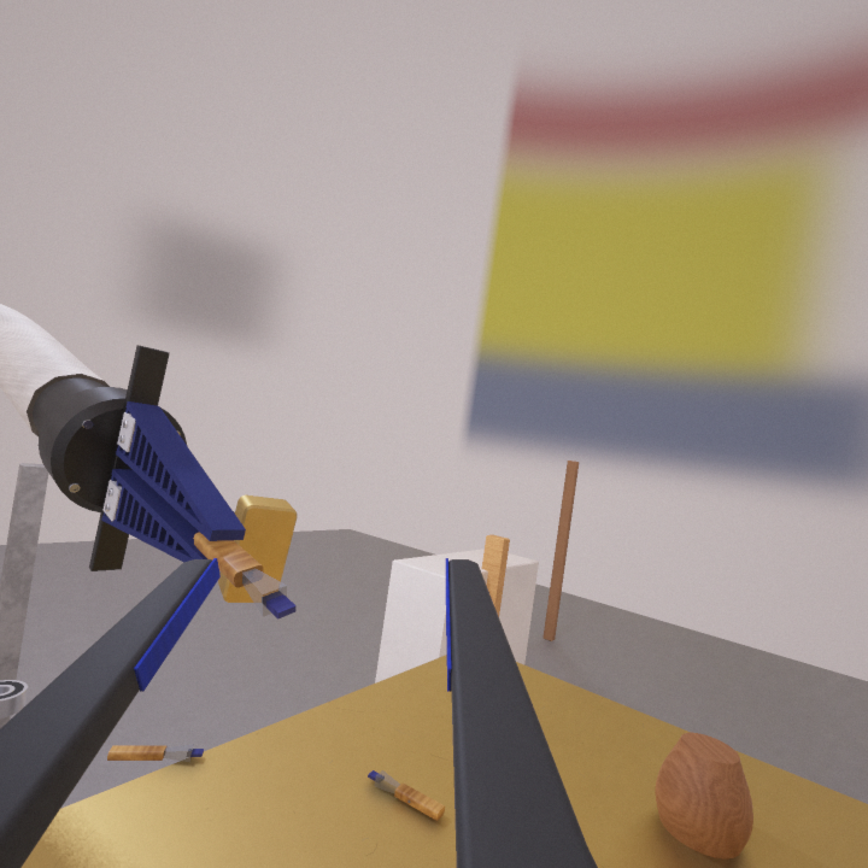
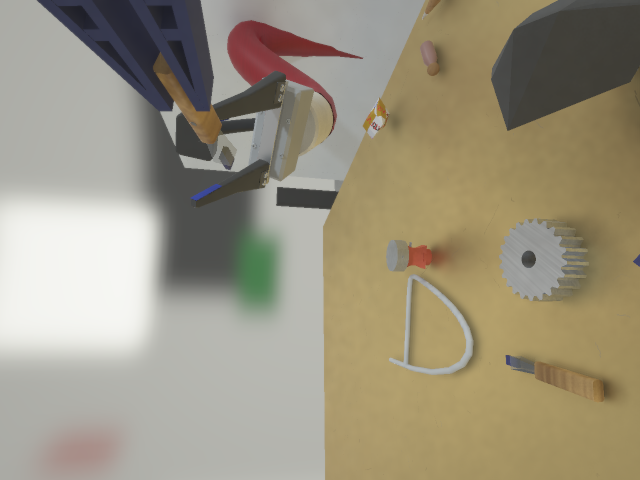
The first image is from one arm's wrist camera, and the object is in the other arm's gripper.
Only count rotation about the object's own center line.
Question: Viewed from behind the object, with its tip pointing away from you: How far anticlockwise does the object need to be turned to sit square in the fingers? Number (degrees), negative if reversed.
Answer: 15
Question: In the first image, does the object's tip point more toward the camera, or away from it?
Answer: Toward
